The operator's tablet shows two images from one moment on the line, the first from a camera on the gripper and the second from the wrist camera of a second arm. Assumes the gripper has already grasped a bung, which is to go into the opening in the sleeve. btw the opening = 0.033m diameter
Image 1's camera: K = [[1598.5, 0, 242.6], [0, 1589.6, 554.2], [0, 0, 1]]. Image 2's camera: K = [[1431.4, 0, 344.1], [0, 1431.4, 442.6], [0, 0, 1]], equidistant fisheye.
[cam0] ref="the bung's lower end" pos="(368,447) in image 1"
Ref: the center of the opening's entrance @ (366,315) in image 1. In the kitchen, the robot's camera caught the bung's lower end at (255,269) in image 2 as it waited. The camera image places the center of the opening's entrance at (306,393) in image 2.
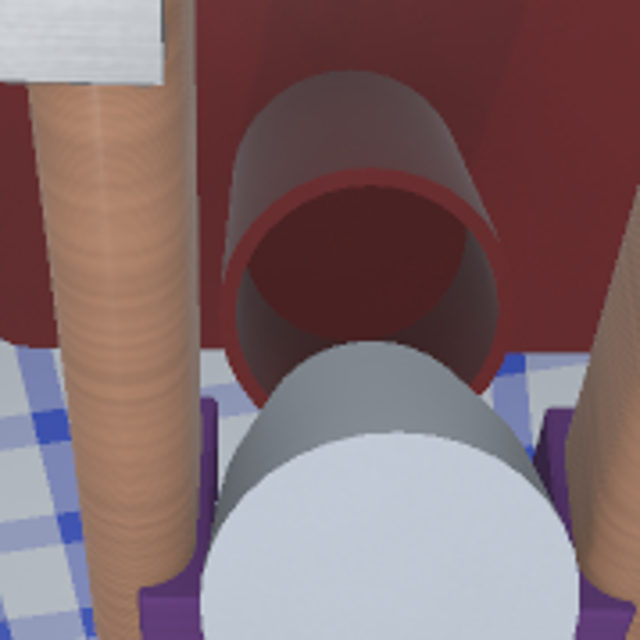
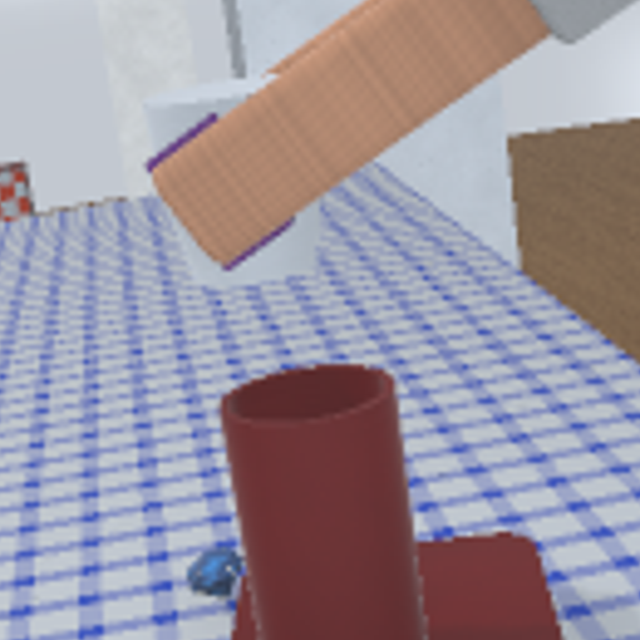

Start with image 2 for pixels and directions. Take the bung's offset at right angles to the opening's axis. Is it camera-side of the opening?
No.

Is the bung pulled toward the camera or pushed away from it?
pushed

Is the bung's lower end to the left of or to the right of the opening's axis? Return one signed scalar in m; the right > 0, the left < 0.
-0.0065

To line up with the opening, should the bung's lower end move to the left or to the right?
Right

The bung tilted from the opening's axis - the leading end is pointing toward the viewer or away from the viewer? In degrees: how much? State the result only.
0°
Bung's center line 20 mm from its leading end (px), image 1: (378,524)
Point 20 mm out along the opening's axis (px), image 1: (375,370)
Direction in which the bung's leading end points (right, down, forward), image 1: [0.02, -0.45, 0.89]
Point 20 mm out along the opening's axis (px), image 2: (293,301)
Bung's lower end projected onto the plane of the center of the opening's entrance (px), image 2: (275,395)
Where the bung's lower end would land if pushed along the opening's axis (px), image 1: (357,364)
